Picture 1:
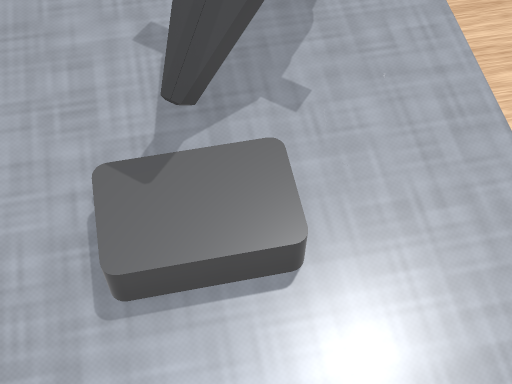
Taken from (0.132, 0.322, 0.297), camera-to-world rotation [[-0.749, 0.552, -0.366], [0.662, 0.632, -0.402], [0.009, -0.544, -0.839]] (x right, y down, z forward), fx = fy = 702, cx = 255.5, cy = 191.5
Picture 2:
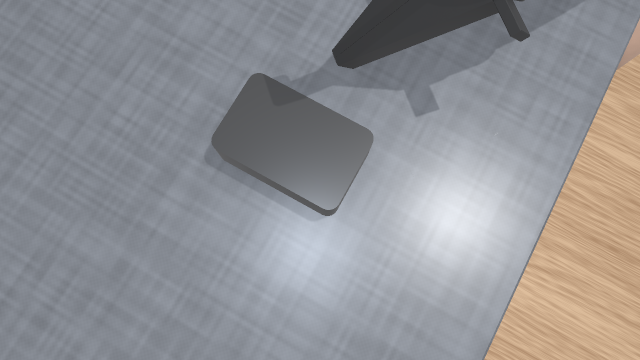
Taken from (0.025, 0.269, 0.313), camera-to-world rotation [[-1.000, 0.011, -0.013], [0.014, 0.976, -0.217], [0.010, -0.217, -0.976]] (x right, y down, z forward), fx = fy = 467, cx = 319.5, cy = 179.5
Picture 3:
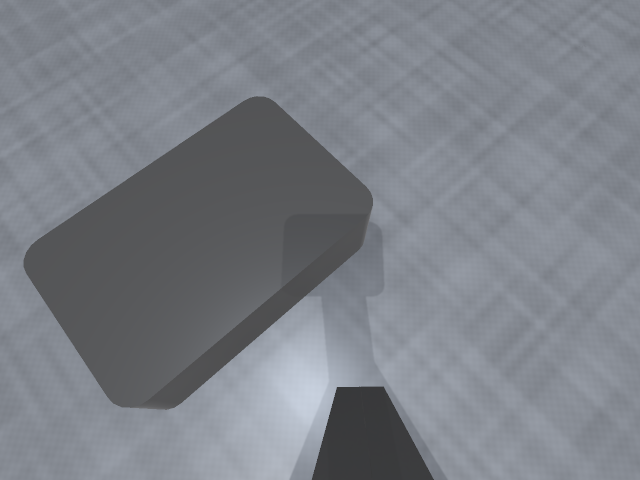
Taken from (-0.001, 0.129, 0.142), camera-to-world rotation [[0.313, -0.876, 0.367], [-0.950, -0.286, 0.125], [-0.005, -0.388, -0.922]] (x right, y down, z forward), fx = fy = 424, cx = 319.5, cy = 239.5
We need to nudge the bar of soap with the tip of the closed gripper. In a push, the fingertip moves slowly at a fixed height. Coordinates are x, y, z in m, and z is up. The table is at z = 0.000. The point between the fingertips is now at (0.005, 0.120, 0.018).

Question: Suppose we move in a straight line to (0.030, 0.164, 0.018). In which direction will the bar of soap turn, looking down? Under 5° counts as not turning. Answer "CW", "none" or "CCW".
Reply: none

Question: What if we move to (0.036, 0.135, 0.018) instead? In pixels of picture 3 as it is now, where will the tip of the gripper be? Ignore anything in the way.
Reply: (340, 286)

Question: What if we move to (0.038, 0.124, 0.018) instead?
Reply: (378, 292)
